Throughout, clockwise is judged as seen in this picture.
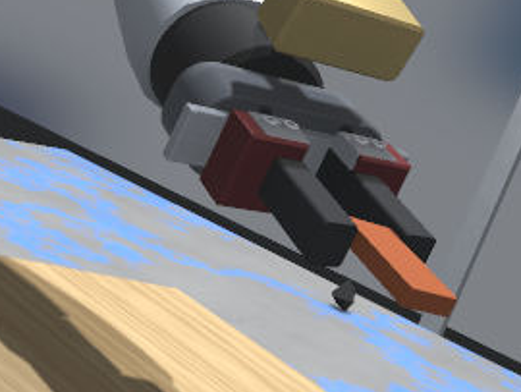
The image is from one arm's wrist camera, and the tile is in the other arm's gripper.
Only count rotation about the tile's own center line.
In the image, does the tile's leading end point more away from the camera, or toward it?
toward
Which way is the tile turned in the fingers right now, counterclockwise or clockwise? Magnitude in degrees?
clockwise, 6°
